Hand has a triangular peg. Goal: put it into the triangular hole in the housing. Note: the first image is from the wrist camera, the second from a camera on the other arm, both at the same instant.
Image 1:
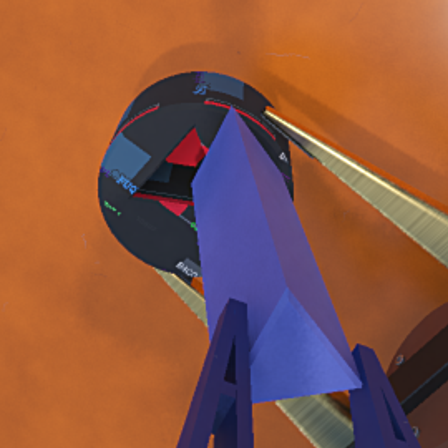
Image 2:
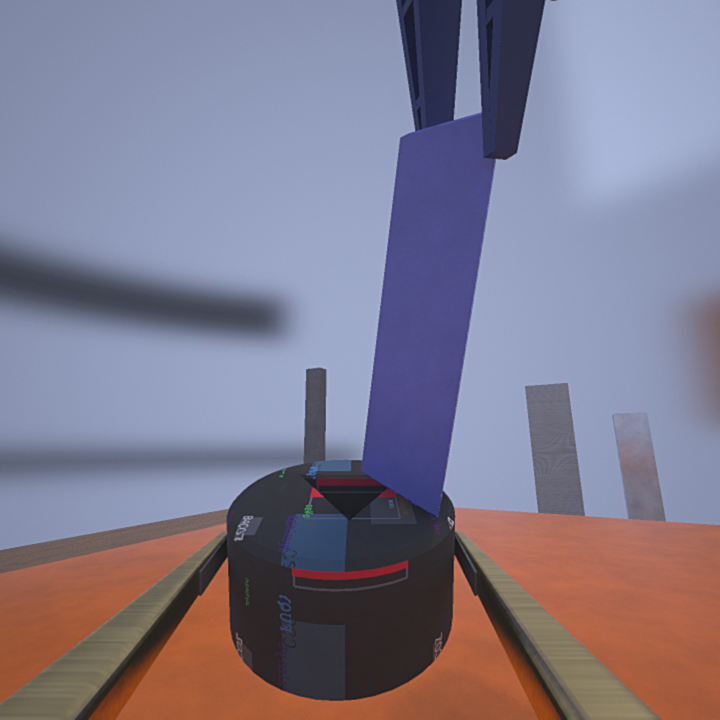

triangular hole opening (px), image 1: [185, 180]
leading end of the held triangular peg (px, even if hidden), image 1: [234, 153]
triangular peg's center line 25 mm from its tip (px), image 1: [243, 185]
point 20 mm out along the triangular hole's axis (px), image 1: [179, 208]
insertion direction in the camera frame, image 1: [0.00, -0.33, 0.94]
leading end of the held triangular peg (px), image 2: [413, 487]
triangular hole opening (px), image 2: [351, 487]
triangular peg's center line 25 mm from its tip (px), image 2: [424, 415]
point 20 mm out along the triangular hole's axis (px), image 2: [350, 430]
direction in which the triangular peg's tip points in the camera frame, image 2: [-0.11, 0.98, 0.17]
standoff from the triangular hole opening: 3 mm
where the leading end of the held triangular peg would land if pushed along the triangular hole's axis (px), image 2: [413, 494]
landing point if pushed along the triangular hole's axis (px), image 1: [235, 149]
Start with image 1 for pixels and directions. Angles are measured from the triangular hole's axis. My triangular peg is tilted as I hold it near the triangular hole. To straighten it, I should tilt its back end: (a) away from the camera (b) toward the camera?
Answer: a
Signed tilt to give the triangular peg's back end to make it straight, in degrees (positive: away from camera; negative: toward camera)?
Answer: +3°
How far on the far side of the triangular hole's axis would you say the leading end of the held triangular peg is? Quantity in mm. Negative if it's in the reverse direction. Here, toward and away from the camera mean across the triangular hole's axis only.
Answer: -14
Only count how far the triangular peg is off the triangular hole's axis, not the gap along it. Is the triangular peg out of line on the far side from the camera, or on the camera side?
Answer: On the camera side, 14 mm.
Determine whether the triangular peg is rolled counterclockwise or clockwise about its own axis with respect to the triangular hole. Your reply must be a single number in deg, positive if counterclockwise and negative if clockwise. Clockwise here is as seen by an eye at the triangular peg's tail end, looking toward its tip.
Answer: 13
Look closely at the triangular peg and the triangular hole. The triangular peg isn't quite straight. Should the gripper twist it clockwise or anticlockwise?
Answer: clockwise
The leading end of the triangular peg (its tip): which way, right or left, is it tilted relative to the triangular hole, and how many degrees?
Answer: Left, 8°
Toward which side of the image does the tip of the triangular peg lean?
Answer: Left
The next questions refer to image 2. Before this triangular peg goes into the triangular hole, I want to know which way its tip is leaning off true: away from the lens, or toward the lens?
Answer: Away from the lens
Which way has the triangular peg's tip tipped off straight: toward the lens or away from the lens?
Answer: Away from the lens, by 5°.
